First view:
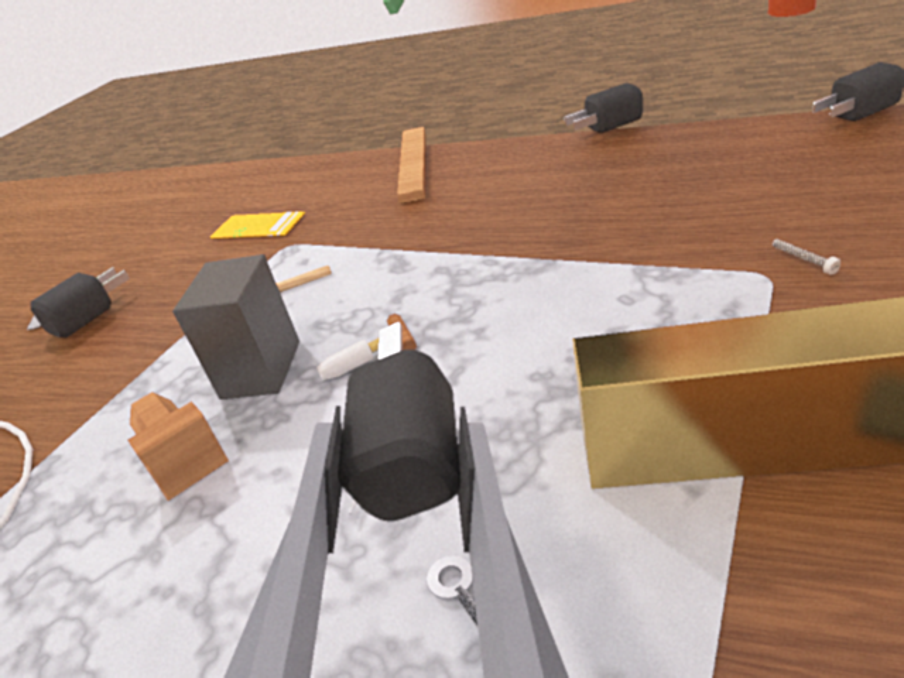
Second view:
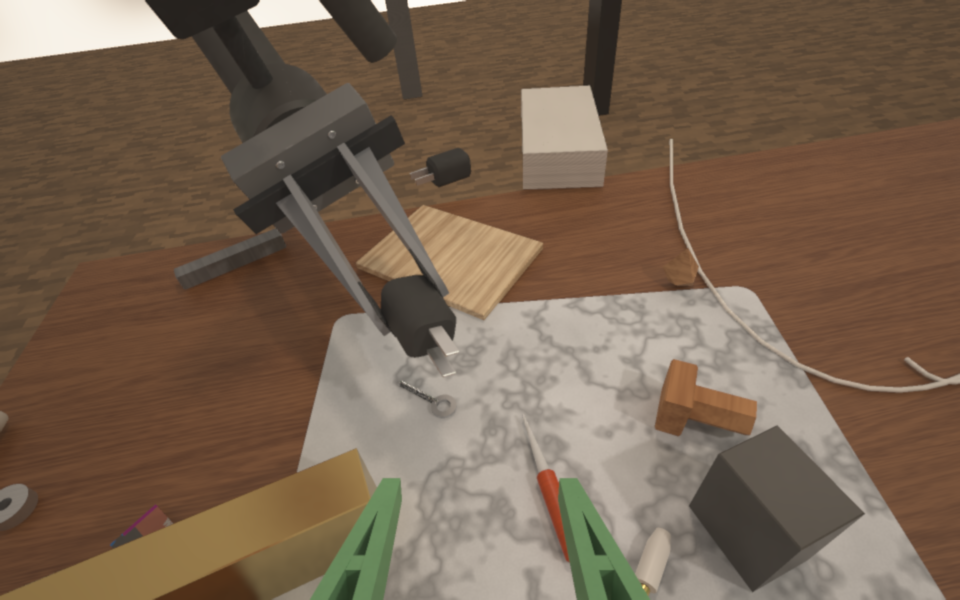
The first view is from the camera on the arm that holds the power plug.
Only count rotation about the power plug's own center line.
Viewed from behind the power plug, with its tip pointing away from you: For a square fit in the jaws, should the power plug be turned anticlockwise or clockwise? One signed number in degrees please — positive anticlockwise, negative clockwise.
-29

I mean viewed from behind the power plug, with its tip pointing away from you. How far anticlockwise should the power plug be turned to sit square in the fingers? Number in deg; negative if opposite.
-29

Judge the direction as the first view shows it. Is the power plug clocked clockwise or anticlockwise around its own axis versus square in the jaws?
Anticlockwise

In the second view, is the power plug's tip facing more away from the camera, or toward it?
Toward

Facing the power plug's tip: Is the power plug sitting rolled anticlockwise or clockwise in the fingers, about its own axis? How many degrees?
Clockwise, 29 degrees
